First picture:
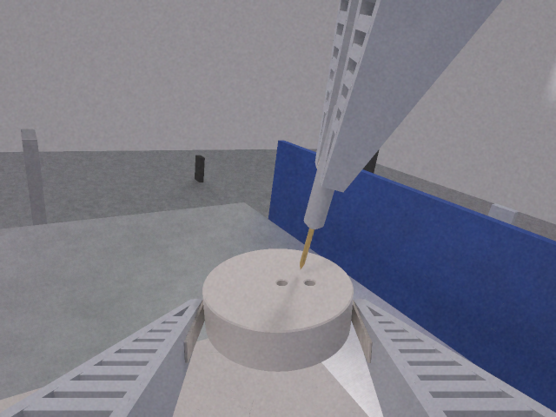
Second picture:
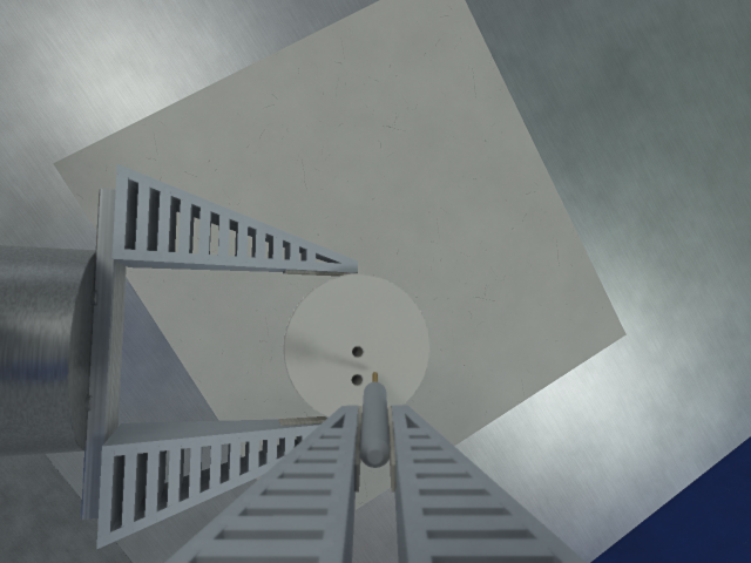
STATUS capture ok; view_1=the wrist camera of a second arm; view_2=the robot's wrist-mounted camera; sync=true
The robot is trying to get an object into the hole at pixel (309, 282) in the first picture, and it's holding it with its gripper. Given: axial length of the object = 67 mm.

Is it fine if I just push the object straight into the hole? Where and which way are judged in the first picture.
Not yet. Swing the object's tail end 11 degrees left and 10 degrees farther from the camera, pivoting on its tip. Move the object 3.9 mm right and 6.2 mm closer to the camera. Then slide it straight in.
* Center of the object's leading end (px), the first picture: (300, 269)
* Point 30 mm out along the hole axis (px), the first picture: (312, 209)
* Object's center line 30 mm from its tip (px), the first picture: (318, 206)
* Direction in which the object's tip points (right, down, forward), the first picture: [-0.18, 0.84, 0.50]
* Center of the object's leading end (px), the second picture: (375, 371)
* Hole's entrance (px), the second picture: (357, 380)
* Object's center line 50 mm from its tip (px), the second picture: (375, 427)
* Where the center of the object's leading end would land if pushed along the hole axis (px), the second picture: (374, 371)
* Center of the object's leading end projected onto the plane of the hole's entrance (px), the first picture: (300, 273)
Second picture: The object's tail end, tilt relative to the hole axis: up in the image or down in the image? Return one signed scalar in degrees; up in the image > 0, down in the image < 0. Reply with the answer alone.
-10
